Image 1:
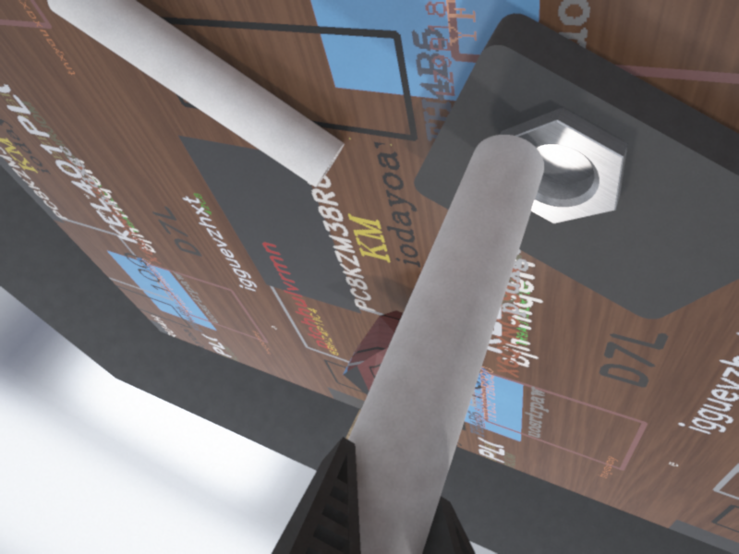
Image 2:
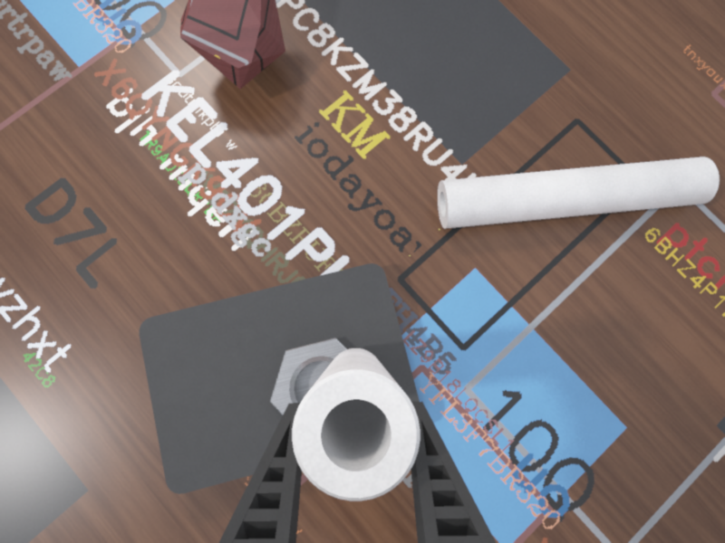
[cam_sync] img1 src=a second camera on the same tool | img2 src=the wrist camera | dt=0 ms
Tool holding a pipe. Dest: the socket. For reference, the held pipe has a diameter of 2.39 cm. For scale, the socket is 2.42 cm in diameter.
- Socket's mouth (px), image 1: (555, 177)
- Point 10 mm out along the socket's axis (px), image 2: (320, 388)
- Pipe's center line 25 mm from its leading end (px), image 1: (488, 215)
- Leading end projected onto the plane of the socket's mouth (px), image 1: (511, 156)

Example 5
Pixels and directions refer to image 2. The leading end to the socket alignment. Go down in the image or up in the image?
Down

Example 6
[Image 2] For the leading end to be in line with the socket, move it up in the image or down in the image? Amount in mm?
6 mm down
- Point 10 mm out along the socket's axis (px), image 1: (547, 197)
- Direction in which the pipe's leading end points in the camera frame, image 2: [-0.01, 0.11, 0.99]

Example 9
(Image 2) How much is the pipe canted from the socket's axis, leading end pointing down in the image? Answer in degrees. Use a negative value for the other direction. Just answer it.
-4

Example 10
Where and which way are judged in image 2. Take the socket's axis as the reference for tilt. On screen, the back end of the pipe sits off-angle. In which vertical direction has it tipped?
Down
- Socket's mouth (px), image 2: (321, 388)
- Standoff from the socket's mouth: 4 mm
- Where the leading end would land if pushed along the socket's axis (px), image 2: (355, 375)

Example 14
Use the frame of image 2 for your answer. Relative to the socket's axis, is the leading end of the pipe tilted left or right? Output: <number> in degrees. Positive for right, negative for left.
1
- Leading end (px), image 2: (355, 375)
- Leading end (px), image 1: (507, 164)
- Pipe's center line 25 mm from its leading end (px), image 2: (355, 380)
